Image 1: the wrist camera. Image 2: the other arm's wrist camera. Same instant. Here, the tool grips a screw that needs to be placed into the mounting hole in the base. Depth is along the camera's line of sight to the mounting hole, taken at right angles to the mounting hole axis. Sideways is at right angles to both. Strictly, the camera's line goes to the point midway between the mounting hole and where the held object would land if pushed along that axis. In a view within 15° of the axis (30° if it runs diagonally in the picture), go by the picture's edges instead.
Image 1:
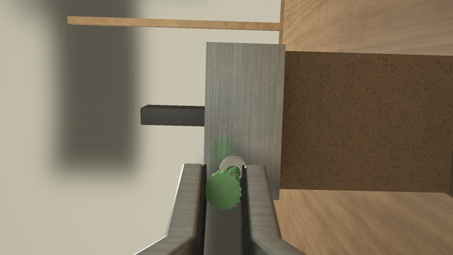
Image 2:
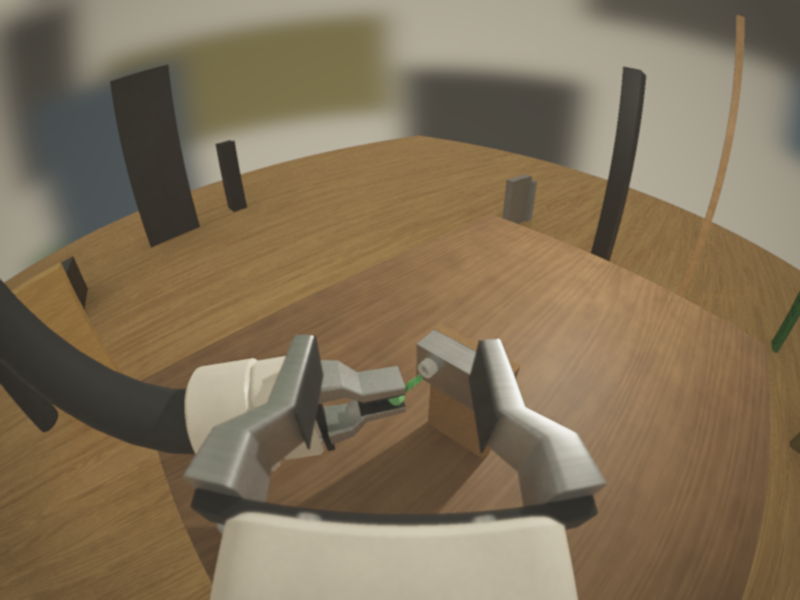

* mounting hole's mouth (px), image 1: [233, 173]
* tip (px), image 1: [234, 172]
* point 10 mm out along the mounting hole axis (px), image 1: [234, 178]
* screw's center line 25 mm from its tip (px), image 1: [224, 188]
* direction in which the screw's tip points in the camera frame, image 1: [0.15, -0.08, 0.99]
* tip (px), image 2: [420, 377]
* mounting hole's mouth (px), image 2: [424, 371]
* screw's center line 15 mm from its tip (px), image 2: [406, 387]
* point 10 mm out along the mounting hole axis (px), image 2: [415, 379]
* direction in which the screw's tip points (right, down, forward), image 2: [0.66, -0.31, 0.68]
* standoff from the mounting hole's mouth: 6.4 mm
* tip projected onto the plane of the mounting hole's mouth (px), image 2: [426, 372]
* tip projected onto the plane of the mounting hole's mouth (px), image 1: [233, 168]
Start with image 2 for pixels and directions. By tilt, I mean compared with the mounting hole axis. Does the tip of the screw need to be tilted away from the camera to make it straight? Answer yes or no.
no
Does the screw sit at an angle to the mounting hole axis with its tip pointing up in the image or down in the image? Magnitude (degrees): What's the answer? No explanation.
down, 5 deg
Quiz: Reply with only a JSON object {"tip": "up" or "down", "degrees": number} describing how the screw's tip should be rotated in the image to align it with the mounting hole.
{"tip": "up", "degrees": 5}
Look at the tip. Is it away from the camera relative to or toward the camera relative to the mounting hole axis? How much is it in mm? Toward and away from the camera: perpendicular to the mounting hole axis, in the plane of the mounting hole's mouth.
toward, 0.9 mm
